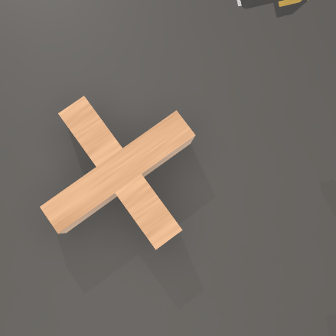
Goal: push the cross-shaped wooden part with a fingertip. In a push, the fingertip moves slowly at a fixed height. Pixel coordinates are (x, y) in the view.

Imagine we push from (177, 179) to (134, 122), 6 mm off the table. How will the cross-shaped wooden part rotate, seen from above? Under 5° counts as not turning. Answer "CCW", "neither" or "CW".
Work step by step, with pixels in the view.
In the view, it goes mostly up.
The center of mass is at (120, 173).
The push's line passes right of the center of mass.
Pushing up, right of the center of mass, turns it counterclockwise.
Answer: CCW
